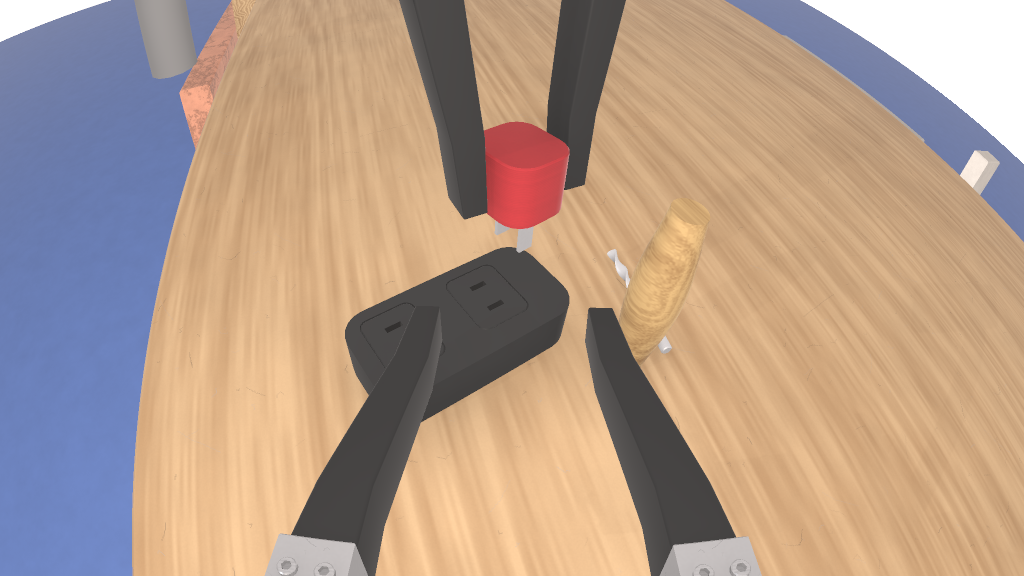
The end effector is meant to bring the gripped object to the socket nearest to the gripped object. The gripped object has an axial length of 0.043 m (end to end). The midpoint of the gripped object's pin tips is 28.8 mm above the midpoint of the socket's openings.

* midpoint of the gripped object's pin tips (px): (512, 240)
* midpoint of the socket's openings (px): (486, 295)
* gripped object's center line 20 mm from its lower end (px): (516, 198)
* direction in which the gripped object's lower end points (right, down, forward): [-0.06, 0.70, 0.72]
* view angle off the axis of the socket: 41°
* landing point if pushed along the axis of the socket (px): (506, 290)
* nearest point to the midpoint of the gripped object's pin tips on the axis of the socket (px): (490, 245)

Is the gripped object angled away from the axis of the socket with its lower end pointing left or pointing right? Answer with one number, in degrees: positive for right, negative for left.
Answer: 1

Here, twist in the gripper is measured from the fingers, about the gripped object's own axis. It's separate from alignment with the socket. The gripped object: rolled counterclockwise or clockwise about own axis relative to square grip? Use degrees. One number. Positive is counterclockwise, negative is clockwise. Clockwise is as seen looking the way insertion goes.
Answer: 15

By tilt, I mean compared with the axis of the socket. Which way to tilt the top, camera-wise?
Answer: Toward the camera.

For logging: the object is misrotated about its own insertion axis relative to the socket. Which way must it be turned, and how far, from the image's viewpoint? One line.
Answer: clockwise 4 degrees

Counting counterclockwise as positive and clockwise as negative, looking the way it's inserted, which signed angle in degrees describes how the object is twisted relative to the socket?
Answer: 4°

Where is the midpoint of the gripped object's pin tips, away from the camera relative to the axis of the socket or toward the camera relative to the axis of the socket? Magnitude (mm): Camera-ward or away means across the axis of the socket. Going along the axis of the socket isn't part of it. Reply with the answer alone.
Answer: 4 mm away

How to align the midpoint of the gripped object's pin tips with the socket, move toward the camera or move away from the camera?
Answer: toward
